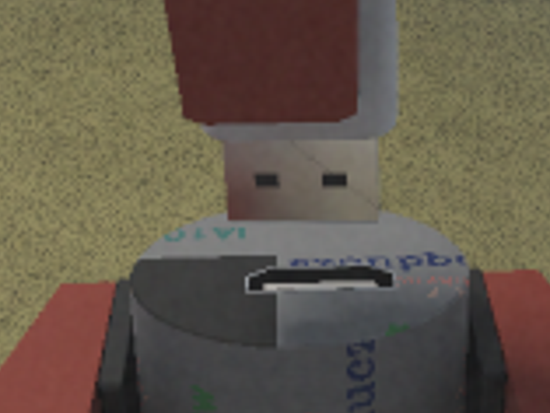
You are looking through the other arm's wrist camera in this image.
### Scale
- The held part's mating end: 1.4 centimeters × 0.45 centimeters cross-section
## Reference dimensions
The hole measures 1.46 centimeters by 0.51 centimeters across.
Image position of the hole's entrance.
[320, 278]

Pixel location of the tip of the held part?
[305, 213]

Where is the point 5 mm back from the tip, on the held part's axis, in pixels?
[302, 164]

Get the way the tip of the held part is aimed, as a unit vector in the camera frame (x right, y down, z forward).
[0.06, 0.89, 0.45]

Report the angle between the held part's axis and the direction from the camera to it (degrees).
67

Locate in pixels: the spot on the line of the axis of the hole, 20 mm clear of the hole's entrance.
[316, 87]

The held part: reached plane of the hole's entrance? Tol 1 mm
no

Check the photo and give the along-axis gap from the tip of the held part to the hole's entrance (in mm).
9.8

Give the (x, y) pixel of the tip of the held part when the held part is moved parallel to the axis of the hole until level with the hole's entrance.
[307, 307]

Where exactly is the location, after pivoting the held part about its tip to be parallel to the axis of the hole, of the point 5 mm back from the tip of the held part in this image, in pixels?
[304, 163]

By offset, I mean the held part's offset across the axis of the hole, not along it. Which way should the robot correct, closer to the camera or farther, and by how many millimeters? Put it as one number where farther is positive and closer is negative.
+6.6 mm

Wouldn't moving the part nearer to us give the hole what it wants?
No

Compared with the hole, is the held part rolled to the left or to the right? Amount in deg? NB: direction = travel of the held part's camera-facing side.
7° left
